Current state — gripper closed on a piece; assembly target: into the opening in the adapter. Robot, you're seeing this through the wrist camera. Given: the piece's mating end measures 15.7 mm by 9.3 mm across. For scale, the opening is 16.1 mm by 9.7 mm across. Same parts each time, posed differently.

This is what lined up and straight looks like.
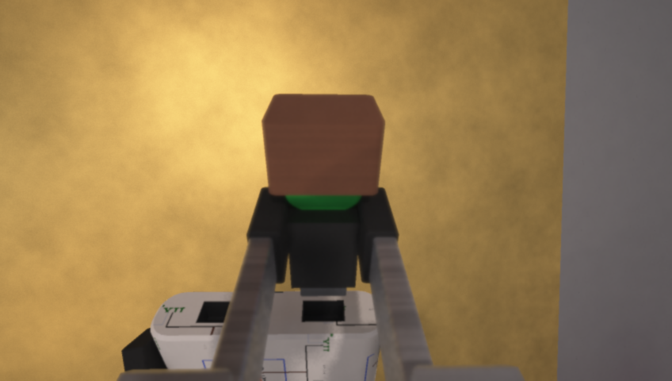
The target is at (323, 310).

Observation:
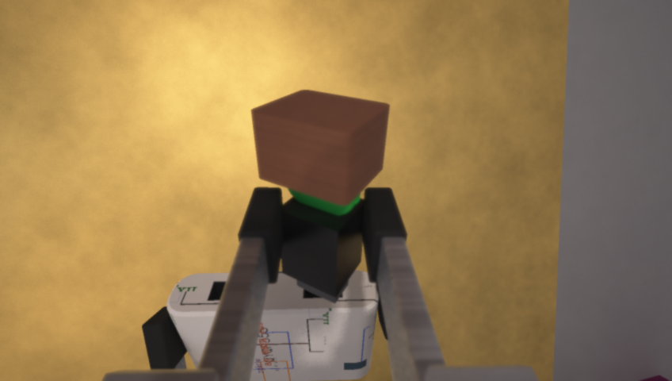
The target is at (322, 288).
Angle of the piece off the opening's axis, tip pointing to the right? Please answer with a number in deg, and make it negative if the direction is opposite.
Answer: -1
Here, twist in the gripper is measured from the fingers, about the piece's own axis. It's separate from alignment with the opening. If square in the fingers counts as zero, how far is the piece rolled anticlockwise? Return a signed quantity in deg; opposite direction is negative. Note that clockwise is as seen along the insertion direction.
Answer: -31
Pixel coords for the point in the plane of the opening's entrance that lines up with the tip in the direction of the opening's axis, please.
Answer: (323, 312)

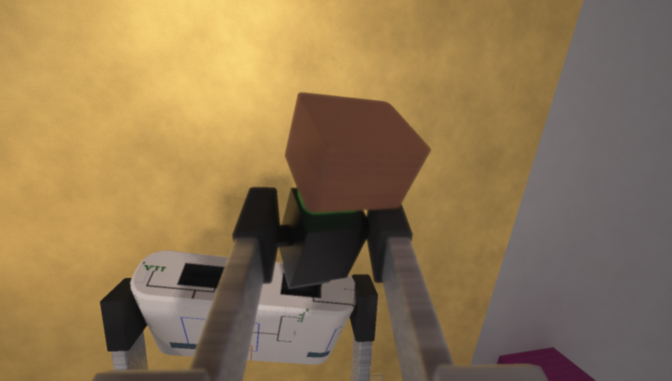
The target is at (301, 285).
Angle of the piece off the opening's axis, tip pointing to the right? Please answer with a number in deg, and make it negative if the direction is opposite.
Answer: -4
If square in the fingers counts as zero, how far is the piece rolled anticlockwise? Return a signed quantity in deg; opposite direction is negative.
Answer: 19
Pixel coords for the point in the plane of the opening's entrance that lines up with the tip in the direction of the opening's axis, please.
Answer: (301, 293)

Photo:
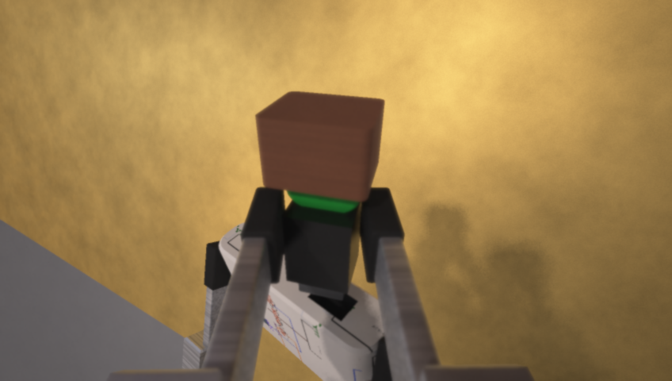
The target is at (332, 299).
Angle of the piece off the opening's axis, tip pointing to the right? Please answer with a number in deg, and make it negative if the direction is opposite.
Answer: -8
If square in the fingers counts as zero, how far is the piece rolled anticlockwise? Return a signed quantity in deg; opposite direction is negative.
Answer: -16
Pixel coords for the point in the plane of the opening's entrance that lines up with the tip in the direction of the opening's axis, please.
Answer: (325, 294)

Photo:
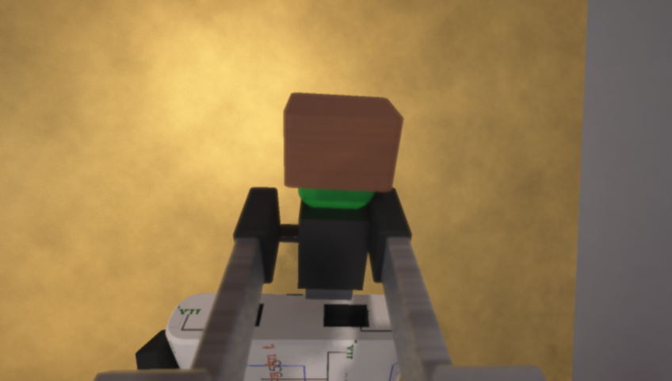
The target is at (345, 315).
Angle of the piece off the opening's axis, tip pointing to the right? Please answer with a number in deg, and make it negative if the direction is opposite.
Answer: -2
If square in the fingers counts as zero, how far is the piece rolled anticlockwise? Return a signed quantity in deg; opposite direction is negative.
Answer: 0
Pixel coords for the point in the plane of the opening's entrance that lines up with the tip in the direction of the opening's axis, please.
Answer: (328, 308)

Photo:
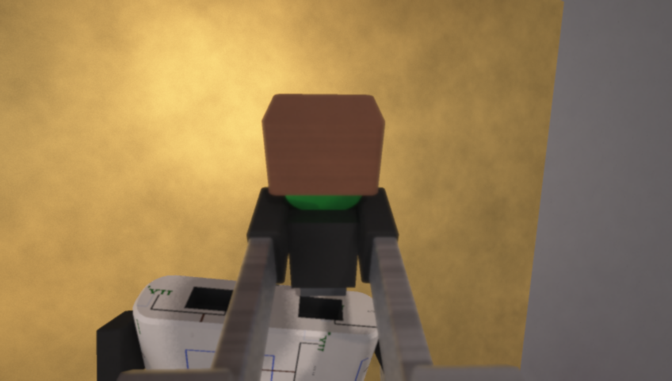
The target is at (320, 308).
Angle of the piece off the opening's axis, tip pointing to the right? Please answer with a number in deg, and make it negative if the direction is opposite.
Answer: 8
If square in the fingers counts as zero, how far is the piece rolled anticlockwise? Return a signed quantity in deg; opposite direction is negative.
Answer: 0
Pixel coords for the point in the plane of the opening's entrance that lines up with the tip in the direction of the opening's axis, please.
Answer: (320, 302)

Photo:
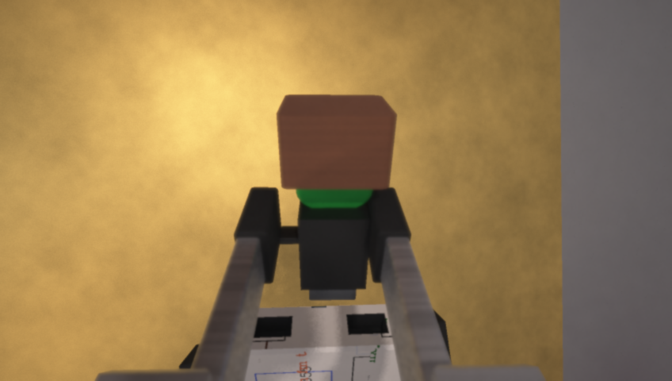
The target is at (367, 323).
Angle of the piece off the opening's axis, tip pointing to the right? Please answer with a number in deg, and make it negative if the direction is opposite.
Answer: 0
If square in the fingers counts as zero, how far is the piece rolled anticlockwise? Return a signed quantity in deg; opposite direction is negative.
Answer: 0
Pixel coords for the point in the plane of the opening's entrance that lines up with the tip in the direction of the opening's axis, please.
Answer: (331, 335)

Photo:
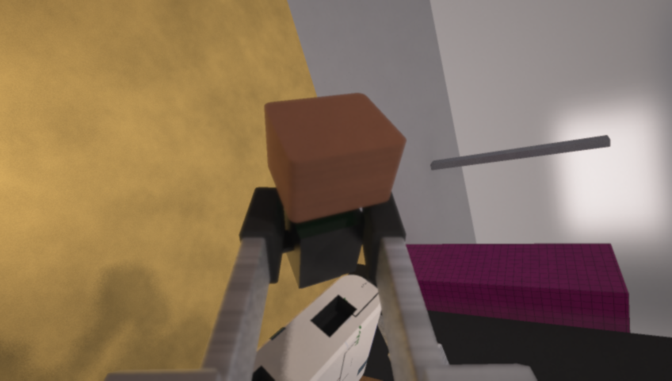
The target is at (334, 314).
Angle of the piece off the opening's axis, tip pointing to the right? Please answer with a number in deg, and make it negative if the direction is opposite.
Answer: -1
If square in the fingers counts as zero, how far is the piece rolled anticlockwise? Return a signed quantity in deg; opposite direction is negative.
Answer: 21
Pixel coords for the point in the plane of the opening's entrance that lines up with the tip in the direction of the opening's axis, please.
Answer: (315, 293)
